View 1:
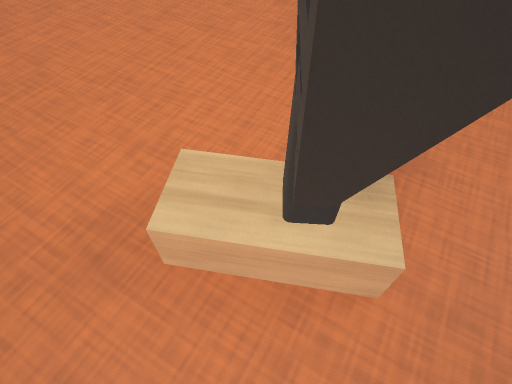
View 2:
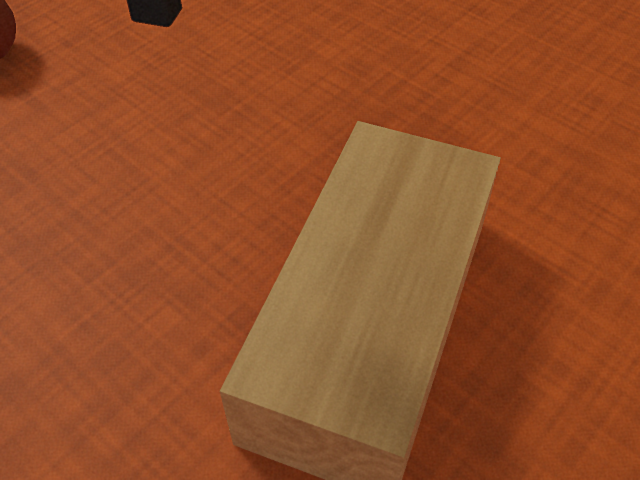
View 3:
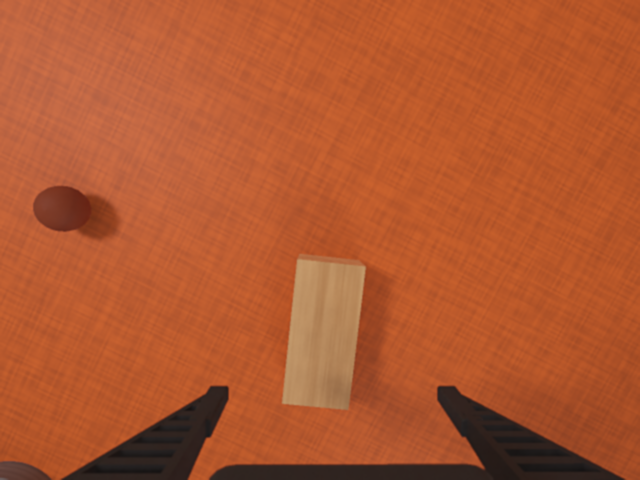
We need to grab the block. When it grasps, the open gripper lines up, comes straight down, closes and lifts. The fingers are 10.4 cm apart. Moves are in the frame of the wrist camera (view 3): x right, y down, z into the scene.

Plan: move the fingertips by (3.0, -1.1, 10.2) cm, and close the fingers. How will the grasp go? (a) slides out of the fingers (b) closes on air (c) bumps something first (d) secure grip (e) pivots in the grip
c

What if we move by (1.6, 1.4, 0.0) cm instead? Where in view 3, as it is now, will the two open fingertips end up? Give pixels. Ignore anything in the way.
(262, 420) and (469, 420)

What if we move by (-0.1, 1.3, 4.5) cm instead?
(246, 380) and (409, 380)
